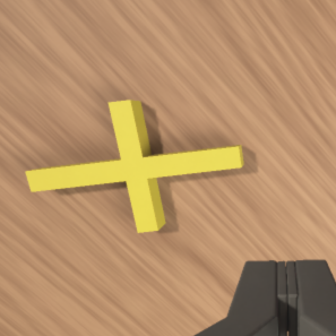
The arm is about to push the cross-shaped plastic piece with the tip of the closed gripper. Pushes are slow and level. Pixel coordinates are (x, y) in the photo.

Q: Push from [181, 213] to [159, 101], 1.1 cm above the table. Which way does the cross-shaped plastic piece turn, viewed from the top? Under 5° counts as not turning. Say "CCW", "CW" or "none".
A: CCW
